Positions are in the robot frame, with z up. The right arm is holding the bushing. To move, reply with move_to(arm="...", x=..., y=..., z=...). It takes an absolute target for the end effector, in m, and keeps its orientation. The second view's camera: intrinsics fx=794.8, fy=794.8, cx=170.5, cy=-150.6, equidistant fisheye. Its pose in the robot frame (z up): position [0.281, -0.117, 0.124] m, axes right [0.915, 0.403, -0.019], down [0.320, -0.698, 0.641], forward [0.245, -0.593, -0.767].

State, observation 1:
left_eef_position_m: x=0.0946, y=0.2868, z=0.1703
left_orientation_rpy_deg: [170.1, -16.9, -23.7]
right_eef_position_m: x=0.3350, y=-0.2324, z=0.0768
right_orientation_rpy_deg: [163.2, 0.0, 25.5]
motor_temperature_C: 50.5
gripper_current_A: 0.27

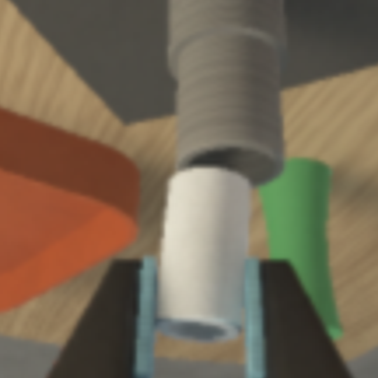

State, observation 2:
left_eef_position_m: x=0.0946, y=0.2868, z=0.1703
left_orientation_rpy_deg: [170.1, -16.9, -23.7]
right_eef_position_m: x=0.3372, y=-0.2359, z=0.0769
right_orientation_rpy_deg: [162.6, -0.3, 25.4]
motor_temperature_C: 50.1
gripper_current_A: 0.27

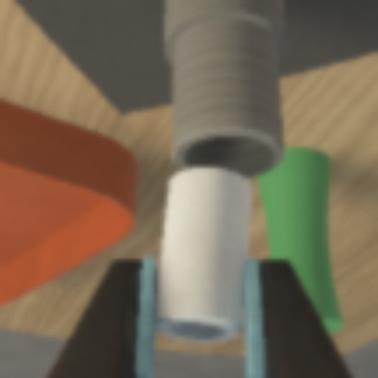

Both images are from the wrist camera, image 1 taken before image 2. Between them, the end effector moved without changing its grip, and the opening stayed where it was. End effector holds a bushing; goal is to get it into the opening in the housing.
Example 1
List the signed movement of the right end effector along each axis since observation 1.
x=0.0022, y=-0.0035, z=0.0001
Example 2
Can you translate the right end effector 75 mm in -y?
move_to(arm="right", x=0.3372, y=-0.3109, z=0.0769)
